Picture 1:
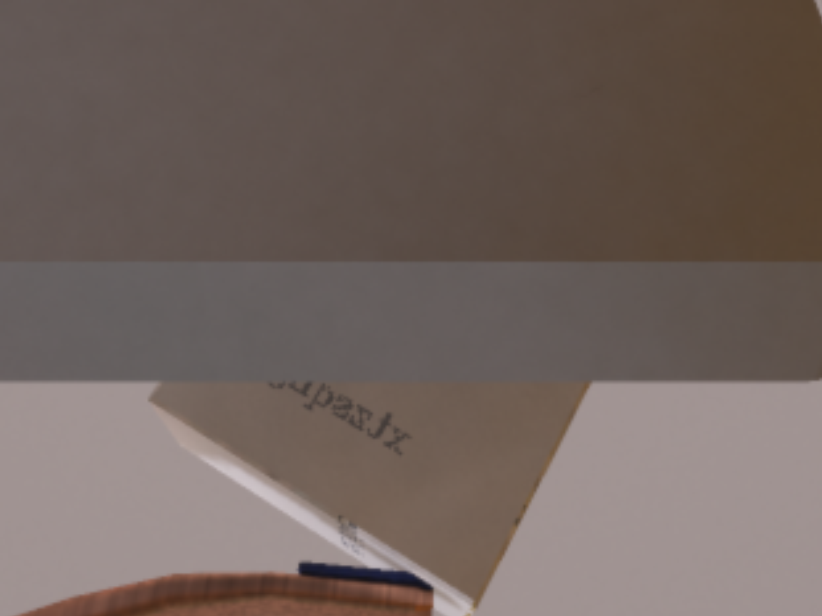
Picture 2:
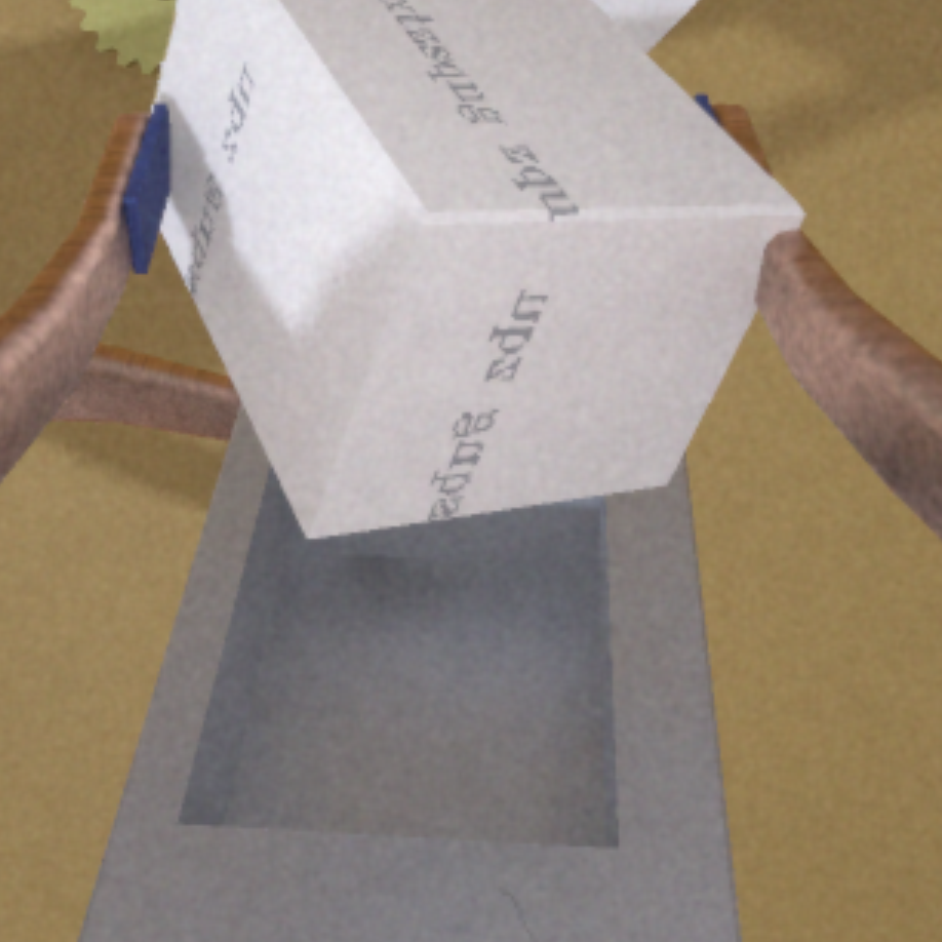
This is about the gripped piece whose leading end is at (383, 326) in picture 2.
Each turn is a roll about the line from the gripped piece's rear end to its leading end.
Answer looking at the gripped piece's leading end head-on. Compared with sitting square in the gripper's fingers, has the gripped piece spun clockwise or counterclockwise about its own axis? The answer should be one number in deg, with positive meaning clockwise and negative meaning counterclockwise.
25.6
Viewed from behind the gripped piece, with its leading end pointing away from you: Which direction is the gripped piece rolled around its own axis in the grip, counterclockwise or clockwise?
Counterclockwise
